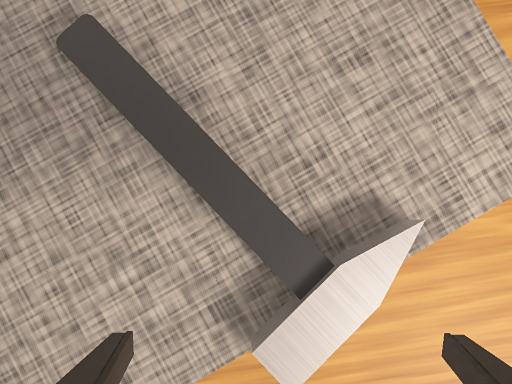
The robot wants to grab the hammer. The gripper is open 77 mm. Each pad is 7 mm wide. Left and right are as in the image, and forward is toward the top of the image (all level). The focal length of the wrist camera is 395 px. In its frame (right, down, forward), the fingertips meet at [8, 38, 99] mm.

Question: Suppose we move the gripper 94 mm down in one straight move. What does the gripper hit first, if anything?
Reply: The hammer
